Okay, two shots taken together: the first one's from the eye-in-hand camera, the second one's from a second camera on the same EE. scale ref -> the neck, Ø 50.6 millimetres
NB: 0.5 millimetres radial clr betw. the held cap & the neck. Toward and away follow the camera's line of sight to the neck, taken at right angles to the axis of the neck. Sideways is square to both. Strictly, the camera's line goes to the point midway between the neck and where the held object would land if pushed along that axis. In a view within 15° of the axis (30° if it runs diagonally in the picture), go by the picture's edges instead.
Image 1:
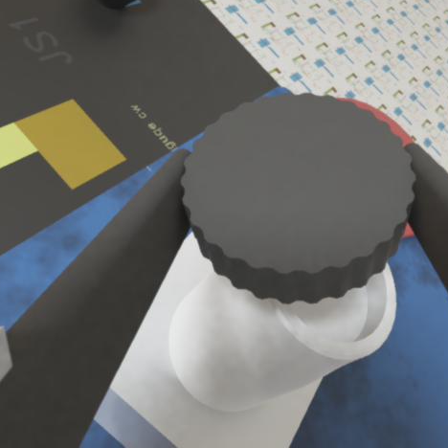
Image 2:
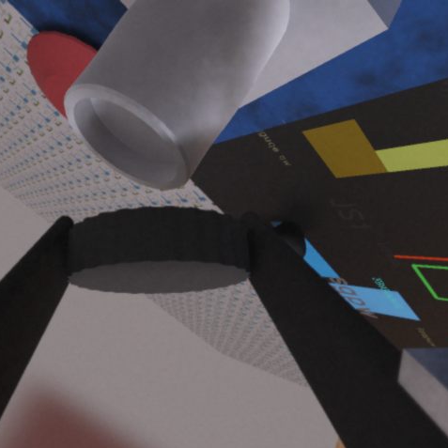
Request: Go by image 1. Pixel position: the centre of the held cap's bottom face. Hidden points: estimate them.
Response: [298, 204]
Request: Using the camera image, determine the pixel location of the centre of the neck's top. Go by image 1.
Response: [334, 274]
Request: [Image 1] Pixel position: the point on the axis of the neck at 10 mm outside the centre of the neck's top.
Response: [352, 262]
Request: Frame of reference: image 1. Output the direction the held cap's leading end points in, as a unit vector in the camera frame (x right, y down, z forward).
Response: [0.03, 0.66, 0.75]
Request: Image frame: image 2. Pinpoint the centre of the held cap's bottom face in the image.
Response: [157, 236]
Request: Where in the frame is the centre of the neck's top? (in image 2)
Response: [124, 144]
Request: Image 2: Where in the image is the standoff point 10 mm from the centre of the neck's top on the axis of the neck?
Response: [108, 166]
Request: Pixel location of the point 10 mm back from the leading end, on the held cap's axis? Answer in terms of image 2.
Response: [158, 266]
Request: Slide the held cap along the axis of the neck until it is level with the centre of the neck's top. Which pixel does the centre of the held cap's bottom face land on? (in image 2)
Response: [188, 186]
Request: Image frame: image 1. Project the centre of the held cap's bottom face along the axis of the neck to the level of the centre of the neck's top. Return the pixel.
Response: [261, 237]
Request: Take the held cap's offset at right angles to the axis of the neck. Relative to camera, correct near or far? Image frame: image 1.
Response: Far
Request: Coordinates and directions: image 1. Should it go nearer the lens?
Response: No
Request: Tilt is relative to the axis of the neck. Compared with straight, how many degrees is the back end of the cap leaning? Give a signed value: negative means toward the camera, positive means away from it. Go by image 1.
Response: -21°
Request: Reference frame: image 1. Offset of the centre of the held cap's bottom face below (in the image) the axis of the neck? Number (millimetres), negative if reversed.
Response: -22
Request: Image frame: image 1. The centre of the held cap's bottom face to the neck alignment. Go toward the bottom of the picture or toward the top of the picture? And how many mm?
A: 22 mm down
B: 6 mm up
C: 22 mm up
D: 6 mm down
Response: A
